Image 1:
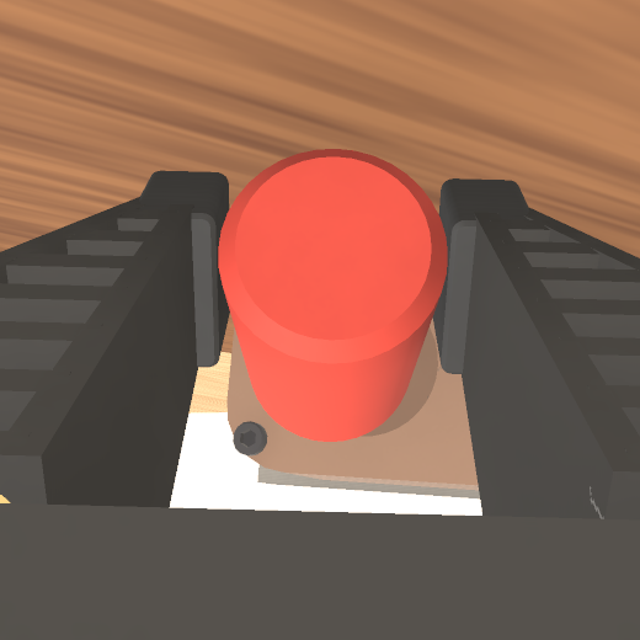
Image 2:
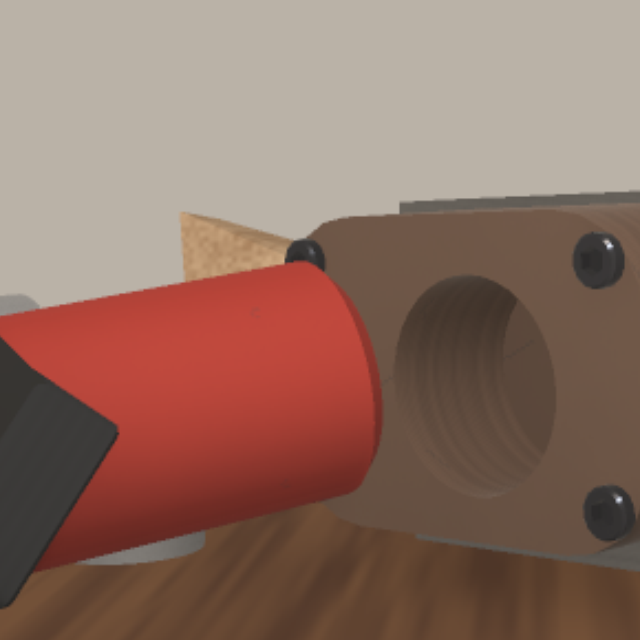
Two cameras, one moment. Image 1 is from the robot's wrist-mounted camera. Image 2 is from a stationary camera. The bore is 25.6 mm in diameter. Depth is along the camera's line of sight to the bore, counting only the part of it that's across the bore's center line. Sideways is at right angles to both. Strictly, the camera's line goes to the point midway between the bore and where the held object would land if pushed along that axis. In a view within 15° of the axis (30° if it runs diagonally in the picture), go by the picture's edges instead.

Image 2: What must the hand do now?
Swing the gripped shaft's back end 3.6° up in the image and 17.5° closer to the camera, pivoting on its tip. Shift the gripped shaft 3.5 mm down in the image and 0.6 mm farther from the camera. Then guide it straight in.
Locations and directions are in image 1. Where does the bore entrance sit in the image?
x=366, y=363
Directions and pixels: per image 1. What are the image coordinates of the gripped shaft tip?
x=330, y=363
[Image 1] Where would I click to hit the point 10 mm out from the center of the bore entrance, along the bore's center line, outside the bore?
x=350, y=353
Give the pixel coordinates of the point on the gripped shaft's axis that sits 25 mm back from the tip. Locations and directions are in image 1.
x=331, y=316
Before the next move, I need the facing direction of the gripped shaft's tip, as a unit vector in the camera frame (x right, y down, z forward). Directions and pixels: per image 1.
[-0.01, 0.32, 0.95]
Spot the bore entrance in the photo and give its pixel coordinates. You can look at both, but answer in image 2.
x=471, y=386
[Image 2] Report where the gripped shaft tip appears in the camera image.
x=336, y=374
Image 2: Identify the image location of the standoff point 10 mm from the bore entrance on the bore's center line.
x=408, y=396
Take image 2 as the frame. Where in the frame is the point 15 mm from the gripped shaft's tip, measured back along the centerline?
x=205, y=403
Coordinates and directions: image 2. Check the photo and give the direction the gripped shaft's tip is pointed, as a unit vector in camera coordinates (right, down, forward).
[0.88, -0.19, 0.44]
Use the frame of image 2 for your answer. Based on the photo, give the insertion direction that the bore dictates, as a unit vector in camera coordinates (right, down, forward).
[0.72, -0.09, 0.69]
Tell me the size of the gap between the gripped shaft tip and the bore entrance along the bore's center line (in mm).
20.6
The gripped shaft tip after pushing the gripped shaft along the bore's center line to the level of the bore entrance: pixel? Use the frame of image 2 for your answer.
x=470, y=355
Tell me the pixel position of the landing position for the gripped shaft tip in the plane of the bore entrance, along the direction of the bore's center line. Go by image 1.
x=364, y=383
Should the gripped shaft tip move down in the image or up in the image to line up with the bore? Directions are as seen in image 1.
up
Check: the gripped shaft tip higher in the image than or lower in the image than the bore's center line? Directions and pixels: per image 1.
lower
